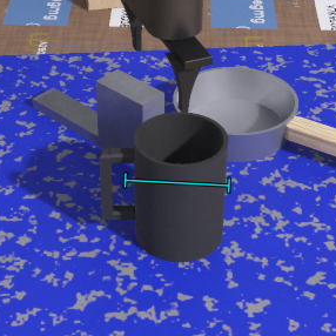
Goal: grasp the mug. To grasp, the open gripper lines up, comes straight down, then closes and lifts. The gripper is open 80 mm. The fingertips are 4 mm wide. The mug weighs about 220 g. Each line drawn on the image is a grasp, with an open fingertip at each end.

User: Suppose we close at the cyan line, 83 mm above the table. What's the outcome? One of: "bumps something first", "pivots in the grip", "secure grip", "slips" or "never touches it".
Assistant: slips
